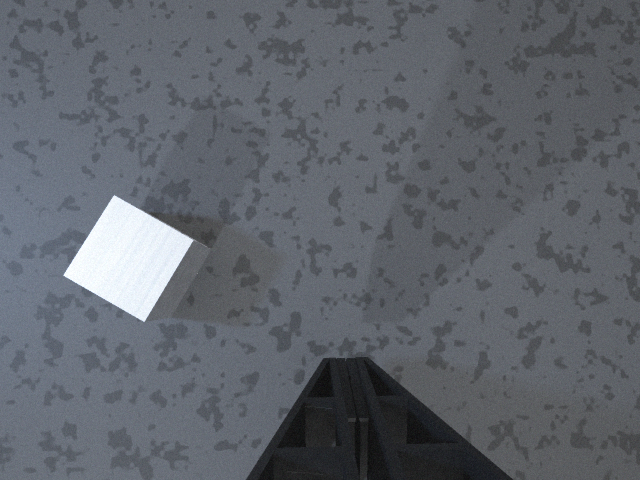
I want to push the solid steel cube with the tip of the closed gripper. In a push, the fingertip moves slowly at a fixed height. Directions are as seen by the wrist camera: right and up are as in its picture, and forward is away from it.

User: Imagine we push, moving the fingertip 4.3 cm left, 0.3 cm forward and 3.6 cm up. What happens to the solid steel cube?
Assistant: It slides, and turns counterclockwise by about 25° (seen from above).

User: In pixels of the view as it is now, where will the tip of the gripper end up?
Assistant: (186, 243)

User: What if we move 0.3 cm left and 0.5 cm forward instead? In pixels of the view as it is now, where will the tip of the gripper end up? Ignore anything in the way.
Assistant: (333, 377)

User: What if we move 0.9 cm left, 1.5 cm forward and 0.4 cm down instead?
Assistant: (312, 380)

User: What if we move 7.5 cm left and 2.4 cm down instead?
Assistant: (59, 473)

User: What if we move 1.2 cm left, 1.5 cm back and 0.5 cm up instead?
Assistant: (298, 380)

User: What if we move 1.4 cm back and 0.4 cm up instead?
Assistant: (348, 382)
